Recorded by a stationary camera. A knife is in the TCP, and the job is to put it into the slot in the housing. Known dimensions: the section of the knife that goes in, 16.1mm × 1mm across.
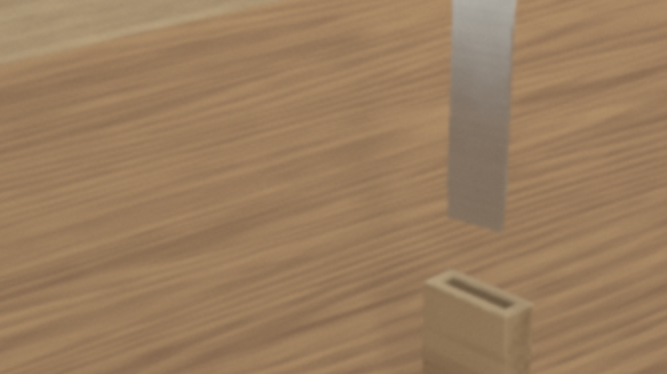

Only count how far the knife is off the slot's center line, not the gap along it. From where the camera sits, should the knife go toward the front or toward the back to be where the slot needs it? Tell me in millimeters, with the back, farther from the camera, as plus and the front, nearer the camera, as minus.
+9.5 mm
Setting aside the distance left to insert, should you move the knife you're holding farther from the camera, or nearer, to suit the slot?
Farther
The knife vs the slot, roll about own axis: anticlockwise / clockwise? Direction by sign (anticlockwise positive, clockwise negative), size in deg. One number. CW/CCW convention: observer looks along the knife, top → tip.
0
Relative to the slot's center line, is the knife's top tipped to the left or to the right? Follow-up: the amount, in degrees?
0°
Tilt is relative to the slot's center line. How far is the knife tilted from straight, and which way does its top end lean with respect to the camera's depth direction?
8 degrees, top end away from the camera
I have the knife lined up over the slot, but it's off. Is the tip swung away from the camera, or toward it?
Toward the camera.
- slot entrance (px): (478, 291)
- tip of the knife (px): (475, 224)
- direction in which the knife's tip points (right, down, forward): [0.00, 0.96, 0.29]
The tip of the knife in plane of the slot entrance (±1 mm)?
no
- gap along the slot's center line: 21.2 mm
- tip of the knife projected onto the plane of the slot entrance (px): (472, 310)
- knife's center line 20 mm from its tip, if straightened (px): (478, 139)
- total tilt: 8°
